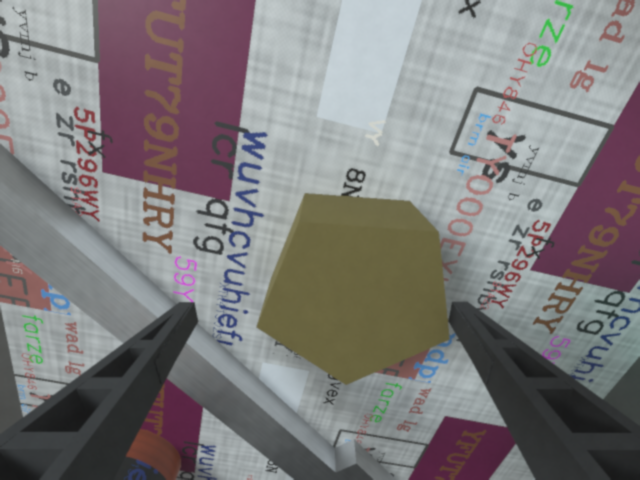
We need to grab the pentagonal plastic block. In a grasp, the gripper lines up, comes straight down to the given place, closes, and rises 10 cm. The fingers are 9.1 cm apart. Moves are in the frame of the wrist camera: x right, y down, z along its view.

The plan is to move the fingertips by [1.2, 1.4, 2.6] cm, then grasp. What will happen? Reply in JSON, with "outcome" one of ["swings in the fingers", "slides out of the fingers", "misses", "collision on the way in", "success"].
{"outcome": "slides out of the fingers"}

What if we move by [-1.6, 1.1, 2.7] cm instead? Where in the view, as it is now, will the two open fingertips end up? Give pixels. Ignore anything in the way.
[184, 321] and [387, 321]

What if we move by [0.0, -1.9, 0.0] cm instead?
[196, 258] and [449, 257]

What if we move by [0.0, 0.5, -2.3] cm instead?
[165, 346] and [483, 346]
